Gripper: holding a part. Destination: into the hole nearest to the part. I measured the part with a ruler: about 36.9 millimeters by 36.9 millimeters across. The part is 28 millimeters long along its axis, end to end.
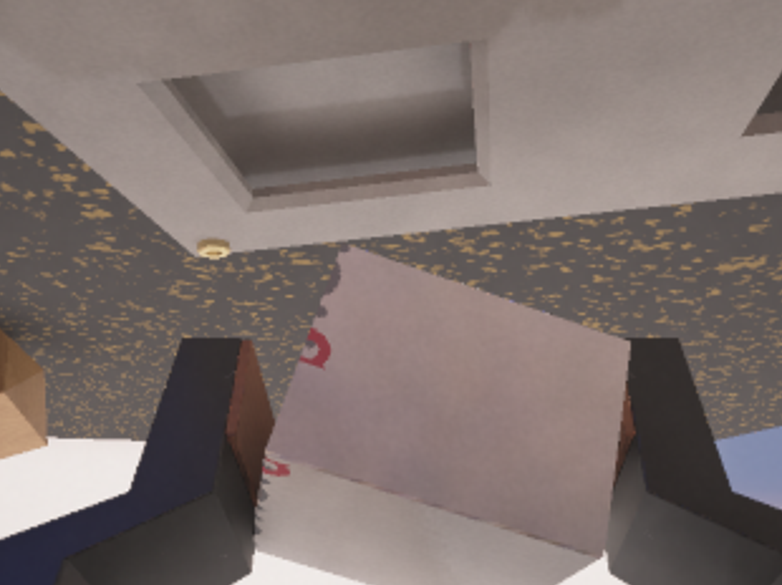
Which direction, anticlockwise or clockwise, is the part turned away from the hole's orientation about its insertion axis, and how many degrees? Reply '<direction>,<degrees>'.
clockwise,17.3
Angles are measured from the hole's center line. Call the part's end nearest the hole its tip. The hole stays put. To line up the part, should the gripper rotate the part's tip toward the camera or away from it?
Rotate the tip 20.8° toward the camera.
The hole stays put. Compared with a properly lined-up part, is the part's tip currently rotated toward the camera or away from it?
The tip is rotated 20.8° away from the camera.
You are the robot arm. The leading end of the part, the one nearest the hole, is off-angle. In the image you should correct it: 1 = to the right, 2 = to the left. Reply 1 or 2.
2
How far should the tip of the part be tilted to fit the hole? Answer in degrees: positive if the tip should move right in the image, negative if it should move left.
-17.8°
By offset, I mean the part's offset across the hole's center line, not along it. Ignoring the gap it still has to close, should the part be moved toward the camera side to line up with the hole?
Yes
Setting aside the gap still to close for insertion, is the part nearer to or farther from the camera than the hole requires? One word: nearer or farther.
farther
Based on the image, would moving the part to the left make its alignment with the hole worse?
No
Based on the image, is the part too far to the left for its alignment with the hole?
No
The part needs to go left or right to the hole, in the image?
Left
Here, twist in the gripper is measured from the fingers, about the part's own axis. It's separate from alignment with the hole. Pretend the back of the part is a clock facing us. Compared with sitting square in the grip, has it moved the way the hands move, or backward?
It has moved the way the hands move, 13.8°.
